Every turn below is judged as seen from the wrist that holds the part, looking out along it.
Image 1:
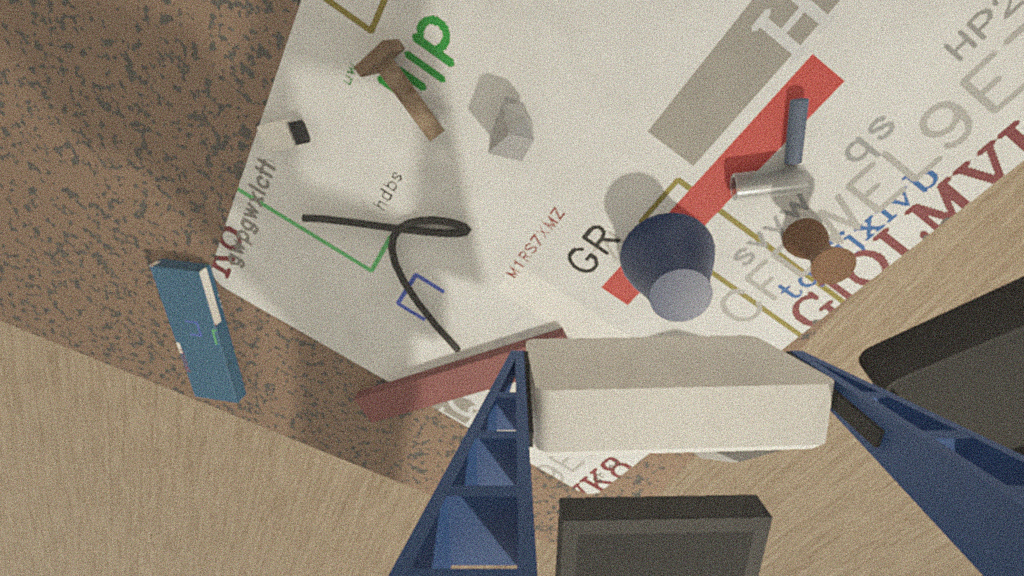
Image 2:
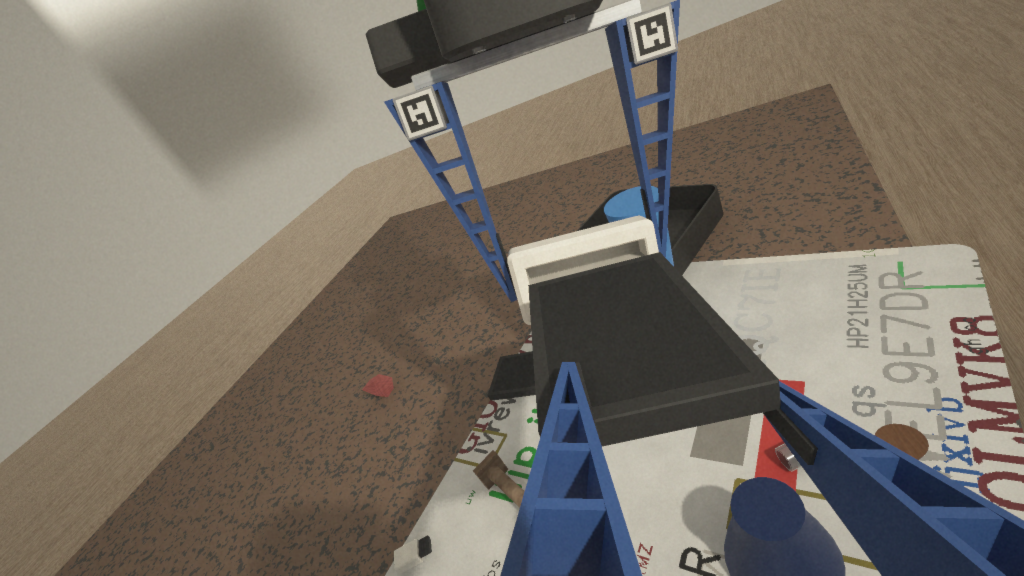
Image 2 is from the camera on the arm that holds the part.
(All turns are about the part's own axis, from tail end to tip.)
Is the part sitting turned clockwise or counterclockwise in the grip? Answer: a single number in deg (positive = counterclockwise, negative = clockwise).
16.4
